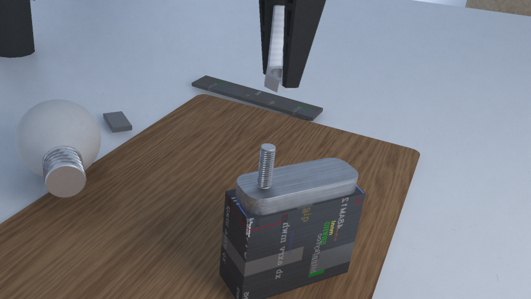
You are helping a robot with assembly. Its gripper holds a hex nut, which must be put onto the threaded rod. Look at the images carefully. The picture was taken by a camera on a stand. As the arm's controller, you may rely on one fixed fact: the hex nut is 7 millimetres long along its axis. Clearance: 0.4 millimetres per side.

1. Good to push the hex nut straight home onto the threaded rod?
No. Tilt the hex nut's rear end 5° left and 9° away from the camera, pivoting on its bottom. Move the hex nut 0.8 mm left. Then slide it straight on.
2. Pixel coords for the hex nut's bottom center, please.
(277, 85)
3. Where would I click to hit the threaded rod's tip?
(268, 146)
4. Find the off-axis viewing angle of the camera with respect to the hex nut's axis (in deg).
60
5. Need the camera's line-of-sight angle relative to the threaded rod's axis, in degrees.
62
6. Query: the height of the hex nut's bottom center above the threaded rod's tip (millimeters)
33.9
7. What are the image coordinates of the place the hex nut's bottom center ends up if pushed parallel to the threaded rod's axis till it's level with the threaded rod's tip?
(270, 146)
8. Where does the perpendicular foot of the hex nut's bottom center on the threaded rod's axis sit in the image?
(275, 85)
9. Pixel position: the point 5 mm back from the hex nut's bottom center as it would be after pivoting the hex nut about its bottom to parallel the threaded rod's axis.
(278, 75)
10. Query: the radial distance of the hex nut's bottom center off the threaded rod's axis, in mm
0.9
